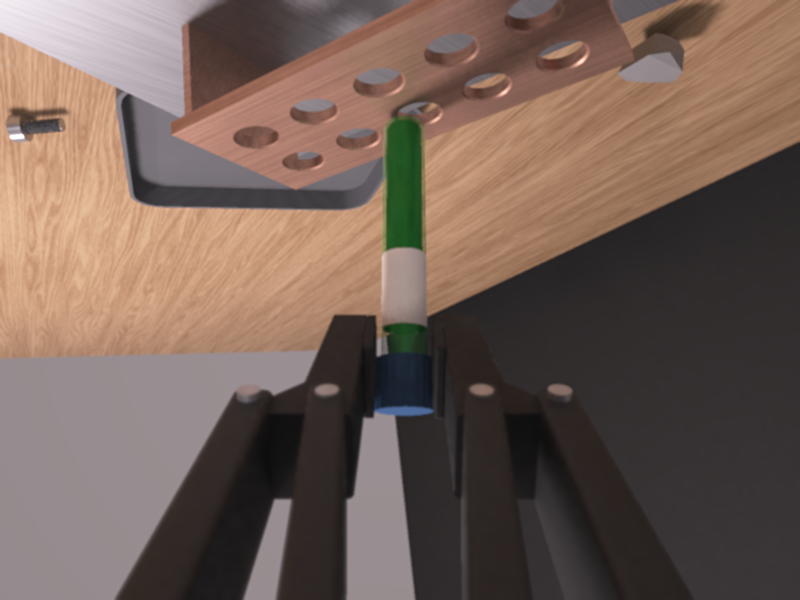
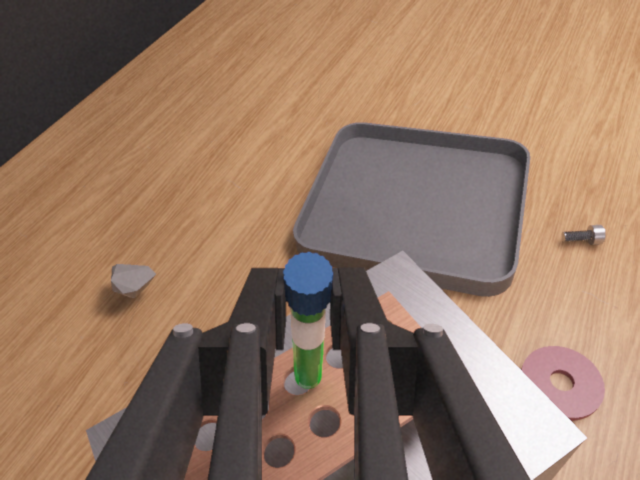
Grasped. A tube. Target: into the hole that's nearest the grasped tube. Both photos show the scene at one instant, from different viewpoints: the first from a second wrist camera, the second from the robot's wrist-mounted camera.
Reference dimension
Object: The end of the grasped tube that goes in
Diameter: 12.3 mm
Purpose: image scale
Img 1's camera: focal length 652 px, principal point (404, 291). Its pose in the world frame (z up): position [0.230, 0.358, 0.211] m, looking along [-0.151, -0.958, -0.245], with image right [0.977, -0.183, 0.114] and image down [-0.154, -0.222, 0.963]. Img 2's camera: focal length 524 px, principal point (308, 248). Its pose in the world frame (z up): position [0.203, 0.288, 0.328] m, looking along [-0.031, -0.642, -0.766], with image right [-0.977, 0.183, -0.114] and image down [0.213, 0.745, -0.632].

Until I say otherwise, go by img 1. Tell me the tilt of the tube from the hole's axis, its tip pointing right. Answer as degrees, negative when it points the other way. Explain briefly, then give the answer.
Tip at (404, 126)
50 mm back along its center line: (404, 281)
If it were straight, that would be at (424, 285)
The difference has a component of 19.1 px left
At about 3.57 px/mm, that's 19.1 / 3.57 = 5.4 mm
Its tail end leans asin(5.4 / 50) = 6° that way, so its tip points right
So: +6

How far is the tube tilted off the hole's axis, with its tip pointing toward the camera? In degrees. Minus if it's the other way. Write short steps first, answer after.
If it were straight, the tube would be seen about 62° from end-on
It's seen about 57° from end-on
Its tail end leans 62 - 57 = 5° toward the camera, so its tip points away from the camera
So: -5

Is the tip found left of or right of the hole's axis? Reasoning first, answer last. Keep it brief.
Tip at (404, 126), hole at (419, 115)
Gap along the axis ≈ 3.1 mm
Pushed straight in, it lands at (403, 116)
Its miss has a component of 16.4 px left
Scale that way ≈ 3.3 px/mm
Offset = 16.4 / 3.3 = 5.0 mm
So: left
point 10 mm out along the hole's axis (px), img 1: (423, 144)
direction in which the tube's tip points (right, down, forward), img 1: [0.00, -0.95, 0.32]
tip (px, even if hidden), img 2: (308, 376)
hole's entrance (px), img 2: (297, 380)
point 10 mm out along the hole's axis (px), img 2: (294, 370)
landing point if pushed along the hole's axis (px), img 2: (308, 379)
